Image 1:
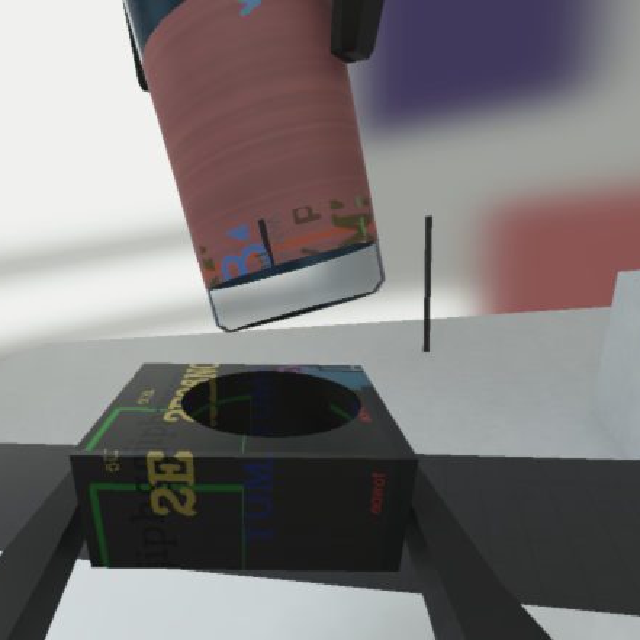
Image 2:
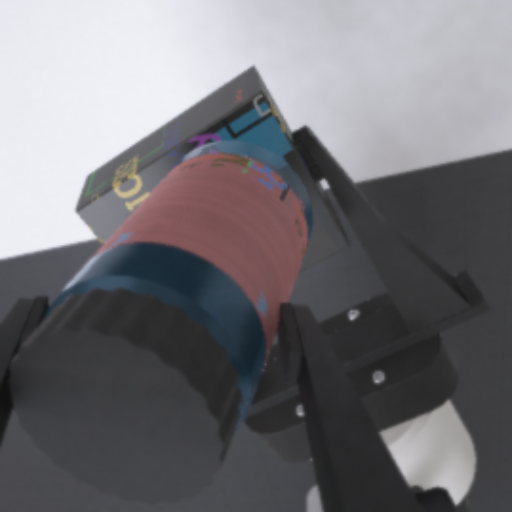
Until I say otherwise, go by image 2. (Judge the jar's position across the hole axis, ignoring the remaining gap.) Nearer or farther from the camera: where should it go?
farther
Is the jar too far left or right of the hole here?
right
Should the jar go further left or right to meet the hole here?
left
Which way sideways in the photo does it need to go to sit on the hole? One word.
left
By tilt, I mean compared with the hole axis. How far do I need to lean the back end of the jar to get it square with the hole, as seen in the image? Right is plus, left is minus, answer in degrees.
18°
